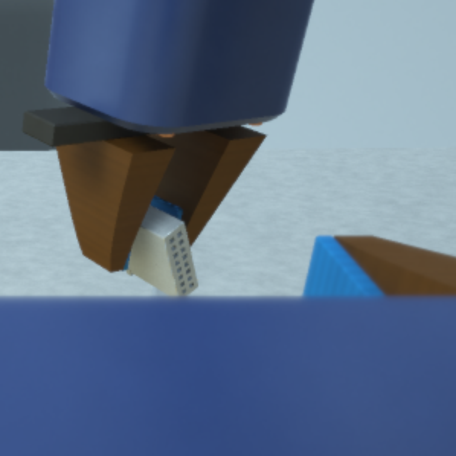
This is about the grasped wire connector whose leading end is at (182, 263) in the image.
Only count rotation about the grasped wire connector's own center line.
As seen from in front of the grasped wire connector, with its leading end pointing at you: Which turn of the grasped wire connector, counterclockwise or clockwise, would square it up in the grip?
Clockwise
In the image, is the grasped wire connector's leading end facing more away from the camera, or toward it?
Toward
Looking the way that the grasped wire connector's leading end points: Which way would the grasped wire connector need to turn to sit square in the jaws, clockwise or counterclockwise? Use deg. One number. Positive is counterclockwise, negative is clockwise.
28
